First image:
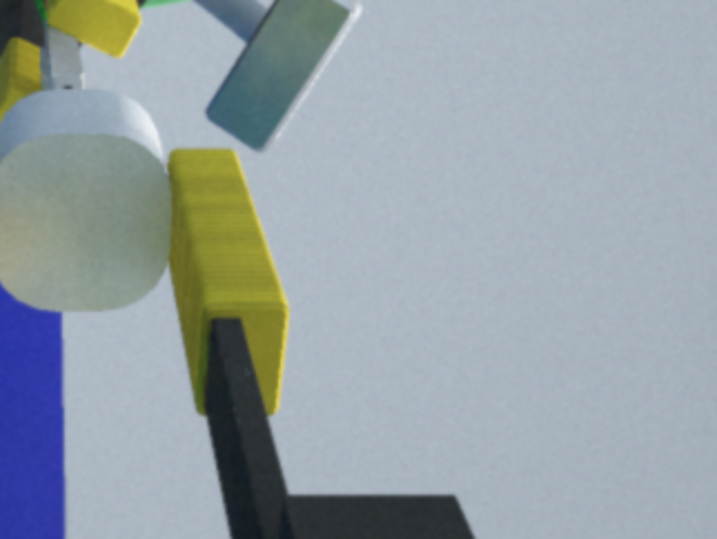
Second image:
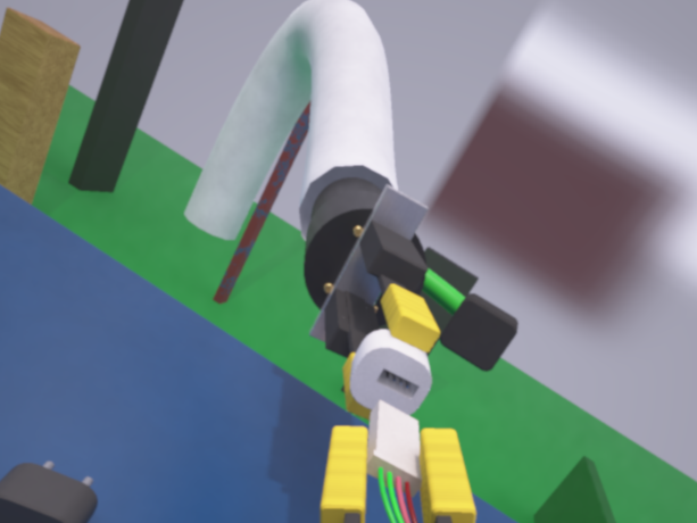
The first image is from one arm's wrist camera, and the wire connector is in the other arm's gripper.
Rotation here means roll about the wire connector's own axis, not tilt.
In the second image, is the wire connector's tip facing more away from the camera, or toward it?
away
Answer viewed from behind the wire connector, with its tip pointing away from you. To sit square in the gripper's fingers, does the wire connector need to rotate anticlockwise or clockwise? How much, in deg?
30° anticlockwise
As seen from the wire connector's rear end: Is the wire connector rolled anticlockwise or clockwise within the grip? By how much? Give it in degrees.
30° clockwise
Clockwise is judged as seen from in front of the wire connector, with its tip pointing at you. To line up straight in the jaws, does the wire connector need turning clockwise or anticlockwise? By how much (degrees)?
30° clockwise
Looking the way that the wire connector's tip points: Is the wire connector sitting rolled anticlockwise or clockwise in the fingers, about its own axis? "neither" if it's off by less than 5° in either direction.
clockwise
